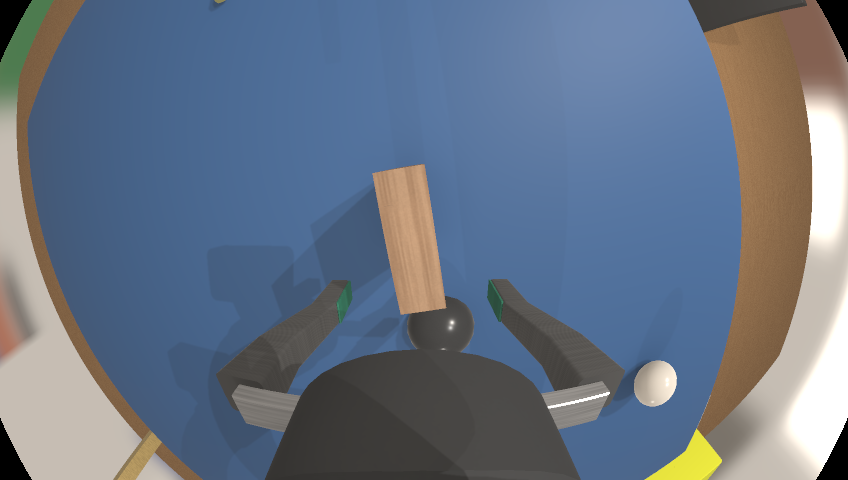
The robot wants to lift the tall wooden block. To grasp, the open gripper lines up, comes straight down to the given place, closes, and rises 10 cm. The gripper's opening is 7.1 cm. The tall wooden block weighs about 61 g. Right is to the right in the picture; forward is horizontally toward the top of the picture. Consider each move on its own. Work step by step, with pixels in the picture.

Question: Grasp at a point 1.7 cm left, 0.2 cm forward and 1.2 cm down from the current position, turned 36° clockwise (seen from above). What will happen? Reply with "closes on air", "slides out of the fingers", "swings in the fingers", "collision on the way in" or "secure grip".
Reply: Open fingertips: (336, 241) and (440, 311)
Their height above the table: 5.6 cm
Way in: clear.
Between the pads: nothing. They close 0.3 cm to the side of it.
Answer: closes on air

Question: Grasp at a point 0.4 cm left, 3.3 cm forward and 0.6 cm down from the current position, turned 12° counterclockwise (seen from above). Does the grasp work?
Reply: Open fingertips: (343, 238) and (480, 209)
Their height above the table: 6.3 cm
Way in: clear.
The fingers overlap it by 4.1 cm from their tips.
Width at the pads: 1.8 cm
Once gripped, the pads press on it head-on.
Weight: about 61 g
Center of mass: (413, 217), 0.1 cm horizontally from the middle of where it's gripped
The pads can hold that.
Answer: Yes

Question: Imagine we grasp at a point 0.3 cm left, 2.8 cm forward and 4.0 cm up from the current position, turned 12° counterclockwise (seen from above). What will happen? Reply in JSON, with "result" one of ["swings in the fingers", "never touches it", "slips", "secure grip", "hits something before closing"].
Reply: Open fingertips: (319, 284) and (511, 246)
Their height above the table: 10.8 cm
Way in: clear.
Between the pads: nothing. They close 0.5 cm short of it.
Answer: {"result": "never touches it"}
